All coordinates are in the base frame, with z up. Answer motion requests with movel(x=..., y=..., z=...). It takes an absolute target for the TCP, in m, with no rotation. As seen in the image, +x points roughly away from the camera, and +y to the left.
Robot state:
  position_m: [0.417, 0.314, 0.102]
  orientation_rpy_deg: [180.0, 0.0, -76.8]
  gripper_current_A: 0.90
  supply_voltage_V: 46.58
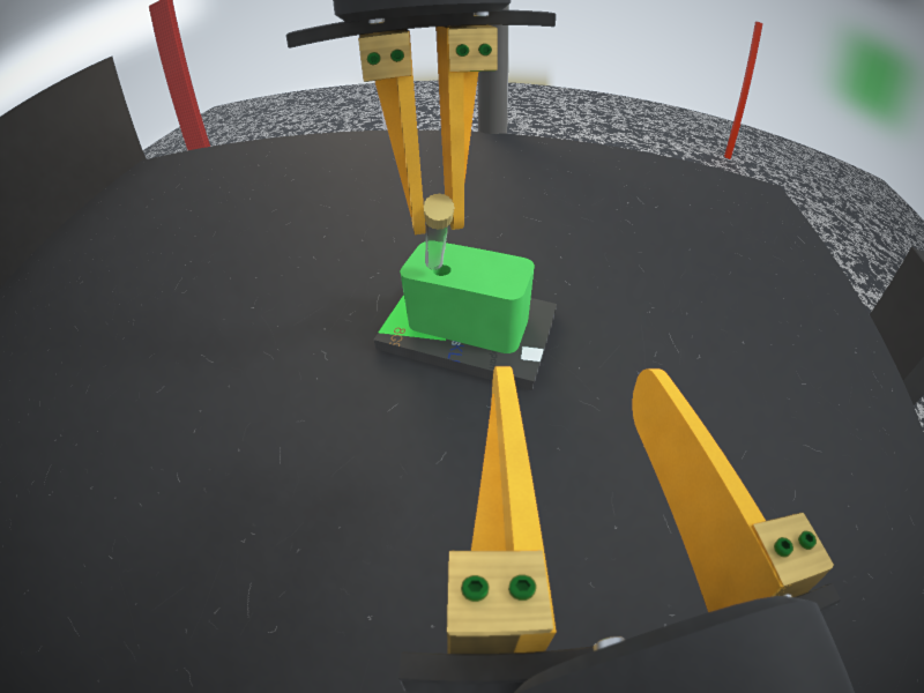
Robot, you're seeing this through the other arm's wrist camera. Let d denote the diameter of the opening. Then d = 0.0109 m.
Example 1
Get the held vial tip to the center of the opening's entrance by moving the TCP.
movel(x=0.420, y=0.310, z=0.094)
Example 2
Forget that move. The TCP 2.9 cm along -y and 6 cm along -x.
movel(x=0.357, y=0.285, z=0.102)
